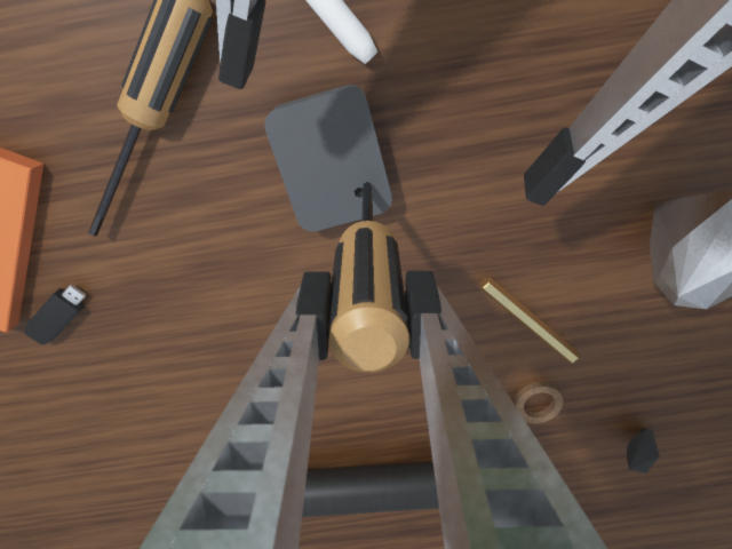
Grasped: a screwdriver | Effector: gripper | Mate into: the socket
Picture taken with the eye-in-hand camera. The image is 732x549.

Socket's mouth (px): [359, 192]
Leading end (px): [367, 185]
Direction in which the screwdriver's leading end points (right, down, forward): [0.00, -0.48, 0.88]
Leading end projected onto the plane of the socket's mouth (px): [367, 184]
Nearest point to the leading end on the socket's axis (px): [359, 193]
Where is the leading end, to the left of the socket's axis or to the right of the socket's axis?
Right
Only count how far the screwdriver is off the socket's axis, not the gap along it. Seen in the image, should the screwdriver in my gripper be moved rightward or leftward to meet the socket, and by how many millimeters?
Leftward, 3.4 mm
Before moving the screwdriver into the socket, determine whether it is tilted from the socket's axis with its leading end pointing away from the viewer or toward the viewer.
Toward
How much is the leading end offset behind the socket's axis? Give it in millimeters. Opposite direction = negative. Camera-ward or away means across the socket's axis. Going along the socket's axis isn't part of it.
-2.9
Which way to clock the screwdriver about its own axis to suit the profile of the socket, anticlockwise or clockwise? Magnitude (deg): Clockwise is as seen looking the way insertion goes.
Unclear from this view: probably between 7.0 deg clockwise and 23.0 deg anticlockwise. I'd look again from closer, or from another side.
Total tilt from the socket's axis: 3.2 deg
